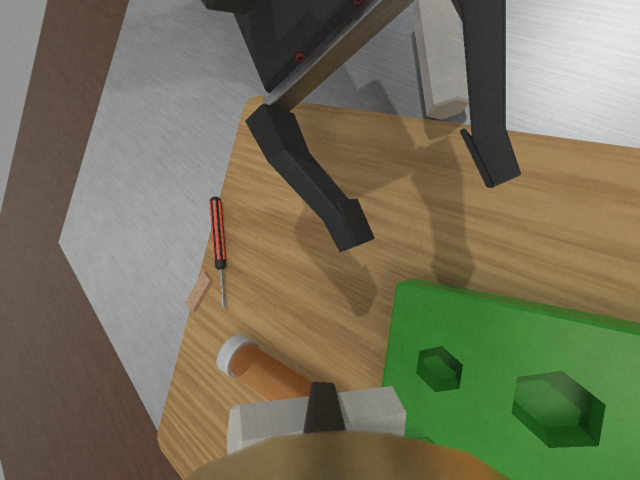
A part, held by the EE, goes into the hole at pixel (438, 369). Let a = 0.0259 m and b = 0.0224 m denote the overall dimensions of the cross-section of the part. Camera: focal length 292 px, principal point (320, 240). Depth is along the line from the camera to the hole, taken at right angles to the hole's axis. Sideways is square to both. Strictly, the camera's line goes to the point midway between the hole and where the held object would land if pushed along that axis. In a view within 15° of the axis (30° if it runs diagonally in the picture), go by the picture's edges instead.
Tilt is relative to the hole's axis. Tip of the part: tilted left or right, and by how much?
Right by 31°
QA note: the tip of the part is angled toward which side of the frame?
Right
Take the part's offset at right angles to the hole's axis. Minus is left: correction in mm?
8.2 mm
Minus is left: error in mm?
-8.2 mm
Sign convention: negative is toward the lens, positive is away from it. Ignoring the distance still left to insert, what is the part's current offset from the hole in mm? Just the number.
18.4
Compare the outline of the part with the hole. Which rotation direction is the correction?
Clockwise
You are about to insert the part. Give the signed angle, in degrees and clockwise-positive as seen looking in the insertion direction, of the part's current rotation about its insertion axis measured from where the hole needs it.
-4°
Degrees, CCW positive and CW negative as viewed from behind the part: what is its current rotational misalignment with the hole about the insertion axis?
4°
